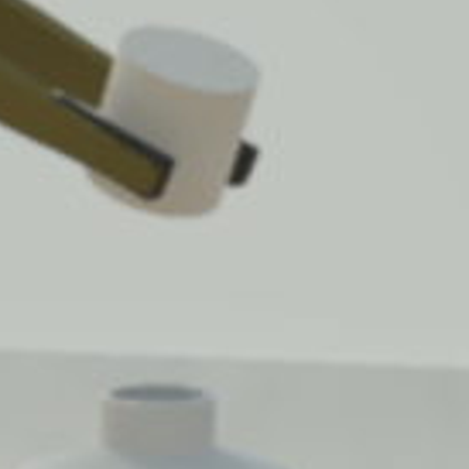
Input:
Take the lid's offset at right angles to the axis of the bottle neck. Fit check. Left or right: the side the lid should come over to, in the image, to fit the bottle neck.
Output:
Right
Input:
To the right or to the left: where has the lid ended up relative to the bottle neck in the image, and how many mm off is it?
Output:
To the left, 2 mm
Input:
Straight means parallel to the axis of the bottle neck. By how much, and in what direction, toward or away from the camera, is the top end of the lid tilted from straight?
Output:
21° toward the camera
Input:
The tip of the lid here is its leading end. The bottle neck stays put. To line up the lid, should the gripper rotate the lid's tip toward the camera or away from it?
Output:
Rotate the tip 21° toward the camera.
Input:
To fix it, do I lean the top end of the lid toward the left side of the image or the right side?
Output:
Left side
